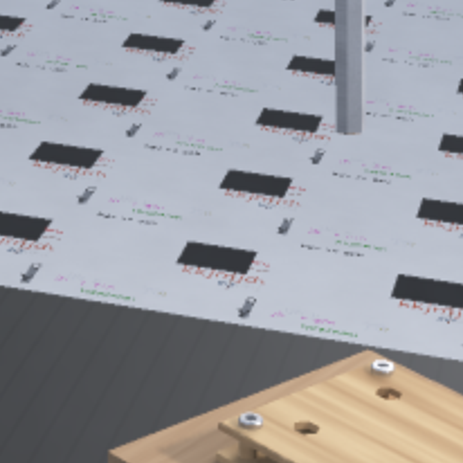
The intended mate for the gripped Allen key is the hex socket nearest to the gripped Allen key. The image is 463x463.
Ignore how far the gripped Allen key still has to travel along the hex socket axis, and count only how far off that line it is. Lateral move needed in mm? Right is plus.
-1.8 mm

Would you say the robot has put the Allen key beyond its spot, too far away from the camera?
Yes

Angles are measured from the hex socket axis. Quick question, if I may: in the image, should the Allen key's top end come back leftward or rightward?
It should come back 7° rightward.

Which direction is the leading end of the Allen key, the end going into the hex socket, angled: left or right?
right

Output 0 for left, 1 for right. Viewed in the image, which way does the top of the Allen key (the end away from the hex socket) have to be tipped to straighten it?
1

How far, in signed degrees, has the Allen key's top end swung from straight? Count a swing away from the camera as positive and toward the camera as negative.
+5°

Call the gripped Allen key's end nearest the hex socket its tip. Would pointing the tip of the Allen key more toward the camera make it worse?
Yes

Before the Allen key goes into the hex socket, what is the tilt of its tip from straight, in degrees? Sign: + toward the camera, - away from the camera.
+5°
